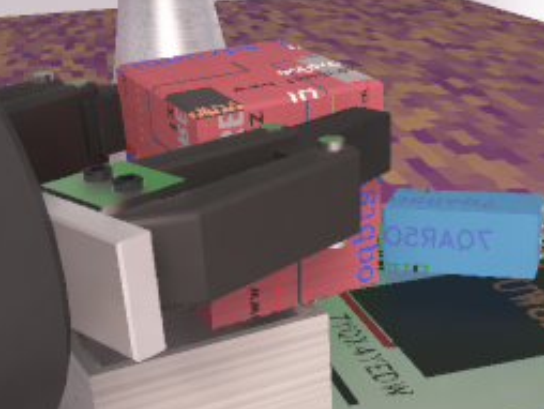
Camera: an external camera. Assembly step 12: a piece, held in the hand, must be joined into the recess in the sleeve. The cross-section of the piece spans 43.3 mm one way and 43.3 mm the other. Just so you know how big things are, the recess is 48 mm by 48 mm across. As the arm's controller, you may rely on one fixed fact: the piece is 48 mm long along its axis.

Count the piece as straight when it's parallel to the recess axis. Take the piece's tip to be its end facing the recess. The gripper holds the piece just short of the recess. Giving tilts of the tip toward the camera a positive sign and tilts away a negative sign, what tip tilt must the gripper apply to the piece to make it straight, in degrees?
+5°
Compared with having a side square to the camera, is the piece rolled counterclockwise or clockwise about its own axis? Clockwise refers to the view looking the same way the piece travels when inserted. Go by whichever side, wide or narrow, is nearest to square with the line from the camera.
counterclockwise
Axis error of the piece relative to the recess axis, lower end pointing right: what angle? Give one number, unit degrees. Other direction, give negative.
-1
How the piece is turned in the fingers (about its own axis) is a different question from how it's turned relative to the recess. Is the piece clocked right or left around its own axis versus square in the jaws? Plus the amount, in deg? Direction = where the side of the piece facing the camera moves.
16° left
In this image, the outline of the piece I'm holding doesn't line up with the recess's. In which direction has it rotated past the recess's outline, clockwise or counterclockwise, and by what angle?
Counterclockwise, 2°.
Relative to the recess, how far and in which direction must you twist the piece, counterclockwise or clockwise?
Twist it 2° clockwise.
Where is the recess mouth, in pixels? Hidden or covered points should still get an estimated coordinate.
[169, 300]
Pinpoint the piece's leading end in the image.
[254, 271]
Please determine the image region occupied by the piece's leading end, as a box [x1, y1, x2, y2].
[143, 224, 371, 330]
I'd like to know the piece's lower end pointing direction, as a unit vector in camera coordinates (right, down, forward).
[0.01, 0.84, 0.54]
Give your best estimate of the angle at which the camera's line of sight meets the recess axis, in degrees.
67
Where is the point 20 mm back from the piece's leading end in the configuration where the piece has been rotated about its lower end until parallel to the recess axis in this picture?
[248, 192]
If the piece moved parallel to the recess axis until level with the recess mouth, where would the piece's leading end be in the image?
[256, 287]
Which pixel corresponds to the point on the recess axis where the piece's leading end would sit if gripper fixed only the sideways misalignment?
[167, 284]
